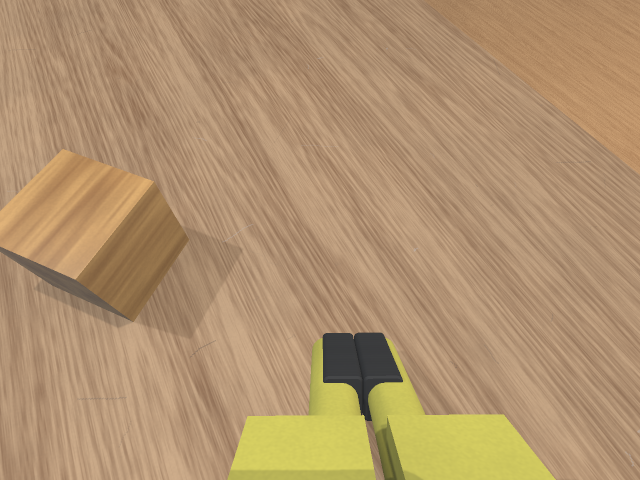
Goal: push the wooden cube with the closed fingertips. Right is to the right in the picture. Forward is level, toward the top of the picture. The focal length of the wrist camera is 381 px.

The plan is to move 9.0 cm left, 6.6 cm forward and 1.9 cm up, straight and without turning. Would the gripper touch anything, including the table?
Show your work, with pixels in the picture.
Path of the gripper's tip: (353, 350) to (103, 155)
Height above the table: 1.0 cm to 2.9 cm
After 6.9 cm, a finger hits the wooden cube at (157, 223).
Answer: Yes.

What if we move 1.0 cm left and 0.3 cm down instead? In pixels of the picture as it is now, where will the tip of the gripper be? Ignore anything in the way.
(322, 352)

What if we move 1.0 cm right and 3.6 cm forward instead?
(376, 252)
